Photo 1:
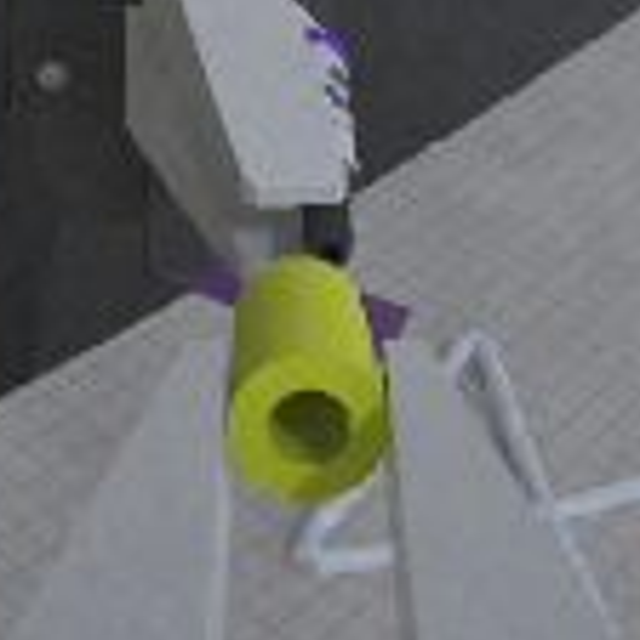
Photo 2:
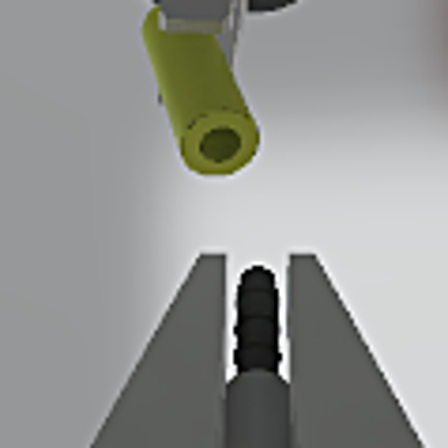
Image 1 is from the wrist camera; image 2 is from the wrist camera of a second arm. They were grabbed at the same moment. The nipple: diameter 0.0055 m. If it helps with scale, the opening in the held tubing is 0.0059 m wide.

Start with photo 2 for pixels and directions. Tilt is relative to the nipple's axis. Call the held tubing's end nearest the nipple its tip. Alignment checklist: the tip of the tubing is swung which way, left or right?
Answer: right
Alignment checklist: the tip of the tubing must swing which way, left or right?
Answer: left
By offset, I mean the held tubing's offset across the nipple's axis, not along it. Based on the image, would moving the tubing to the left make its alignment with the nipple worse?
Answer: Yes
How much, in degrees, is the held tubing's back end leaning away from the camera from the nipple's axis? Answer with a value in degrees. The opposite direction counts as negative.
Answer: 1
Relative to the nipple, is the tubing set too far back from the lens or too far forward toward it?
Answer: Too far forward toward the lens, 3 mm.
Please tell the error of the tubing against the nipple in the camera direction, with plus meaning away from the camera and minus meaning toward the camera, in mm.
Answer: -3 mm
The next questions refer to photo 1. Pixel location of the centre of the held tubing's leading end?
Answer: (298, 315)
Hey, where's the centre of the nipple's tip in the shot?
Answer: (329, 254)
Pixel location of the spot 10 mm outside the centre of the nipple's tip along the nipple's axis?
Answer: (332, 295)
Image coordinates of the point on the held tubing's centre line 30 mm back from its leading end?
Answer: (307, 405)
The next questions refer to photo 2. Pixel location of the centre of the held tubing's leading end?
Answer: (220, 144)
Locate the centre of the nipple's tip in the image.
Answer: (257, 279)
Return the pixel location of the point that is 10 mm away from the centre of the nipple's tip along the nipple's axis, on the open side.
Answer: (257, 230)
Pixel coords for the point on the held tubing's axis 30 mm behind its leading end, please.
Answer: (181, 45)
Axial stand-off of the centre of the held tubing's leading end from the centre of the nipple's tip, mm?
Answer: 25 mm
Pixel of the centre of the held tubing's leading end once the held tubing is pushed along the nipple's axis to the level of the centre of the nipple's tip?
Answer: (214, 256)
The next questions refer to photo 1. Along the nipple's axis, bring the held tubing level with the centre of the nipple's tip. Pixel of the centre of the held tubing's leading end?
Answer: (295, 209)
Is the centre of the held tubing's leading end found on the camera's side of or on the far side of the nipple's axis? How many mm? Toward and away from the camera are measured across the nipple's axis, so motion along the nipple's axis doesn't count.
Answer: Camera's side, 5 mm
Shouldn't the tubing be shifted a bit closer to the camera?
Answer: No
